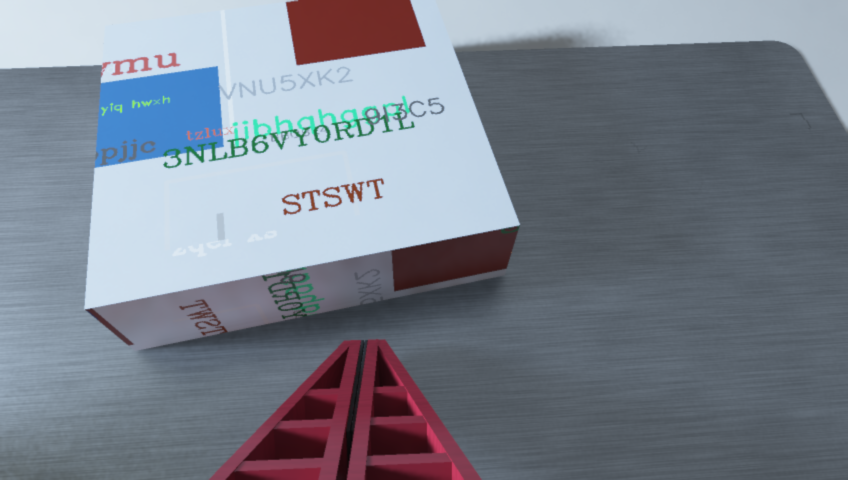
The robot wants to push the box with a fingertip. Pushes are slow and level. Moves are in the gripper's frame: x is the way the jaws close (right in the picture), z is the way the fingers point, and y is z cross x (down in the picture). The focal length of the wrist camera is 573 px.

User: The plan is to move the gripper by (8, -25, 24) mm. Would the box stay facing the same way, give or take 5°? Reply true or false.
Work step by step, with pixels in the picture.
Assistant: The push goes from (365, 363) to (396, 241).
In the picture, it goes mostly up.
The center of mass is at (298, 146). Projected to the push's height, it's at (303, 164).
The push's line passes right of the center of mass.
Pushing up, right of the center of mass, turns it counterclockwise.
Answer: false
